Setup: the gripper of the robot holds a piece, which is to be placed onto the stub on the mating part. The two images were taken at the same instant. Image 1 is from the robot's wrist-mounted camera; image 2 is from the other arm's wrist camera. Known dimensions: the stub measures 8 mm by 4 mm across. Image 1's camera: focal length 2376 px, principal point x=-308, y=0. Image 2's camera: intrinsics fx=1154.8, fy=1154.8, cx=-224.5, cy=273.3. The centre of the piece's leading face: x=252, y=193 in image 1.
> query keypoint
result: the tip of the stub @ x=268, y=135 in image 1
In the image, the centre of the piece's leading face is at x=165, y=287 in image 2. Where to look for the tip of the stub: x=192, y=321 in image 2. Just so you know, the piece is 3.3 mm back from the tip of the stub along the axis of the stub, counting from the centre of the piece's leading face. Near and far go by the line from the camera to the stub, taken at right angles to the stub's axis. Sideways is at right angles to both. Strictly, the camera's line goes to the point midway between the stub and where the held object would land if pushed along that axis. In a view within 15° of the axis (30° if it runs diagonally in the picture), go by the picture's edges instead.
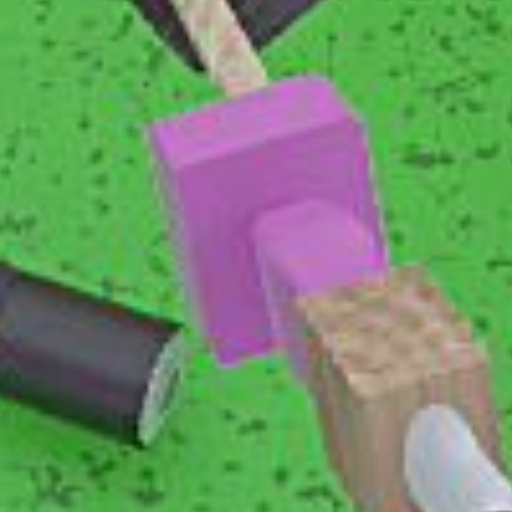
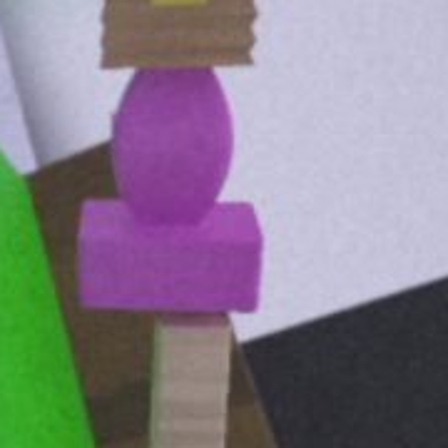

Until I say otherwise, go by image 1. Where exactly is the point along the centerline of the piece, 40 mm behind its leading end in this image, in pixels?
x=445, y=470
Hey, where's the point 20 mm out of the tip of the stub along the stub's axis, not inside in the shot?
x=333, y=258
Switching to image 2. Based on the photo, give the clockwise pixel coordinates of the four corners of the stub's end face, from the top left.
x=154, y=316, x=224, y=316, x=232, y=326, x=160, y=327
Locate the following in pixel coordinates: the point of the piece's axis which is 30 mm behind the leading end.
x=175, y=32
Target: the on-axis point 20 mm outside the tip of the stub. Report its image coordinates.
x=201, y=151
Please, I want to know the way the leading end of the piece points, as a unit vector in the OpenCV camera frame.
[0.07, 0.94, 0.33]
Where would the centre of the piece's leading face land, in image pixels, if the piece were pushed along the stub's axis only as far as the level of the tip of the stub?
x=163, y=313
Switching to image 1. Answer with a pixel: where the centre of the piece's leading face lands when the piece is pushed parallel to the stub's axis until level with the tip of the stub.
x=243, y=174
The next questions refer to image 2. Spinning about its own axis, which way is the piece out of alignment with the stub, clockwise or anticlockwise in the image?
It's out clockwise.
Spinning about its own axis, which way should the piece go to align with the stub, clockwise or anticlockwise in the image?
It should go anticlockwise.
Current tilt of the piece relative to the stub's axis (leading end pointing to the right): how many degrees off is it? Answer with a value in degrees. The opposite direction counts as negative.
0
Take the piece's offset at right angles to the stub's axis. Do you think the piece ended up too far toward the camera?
No
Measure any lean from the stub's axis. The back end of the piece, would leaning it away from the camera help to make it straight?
Yes
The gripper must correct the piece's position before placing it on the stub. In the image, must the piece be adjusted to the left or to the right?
To the right
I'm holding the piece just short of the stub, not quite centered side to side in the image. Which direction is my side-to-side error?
Leftward.
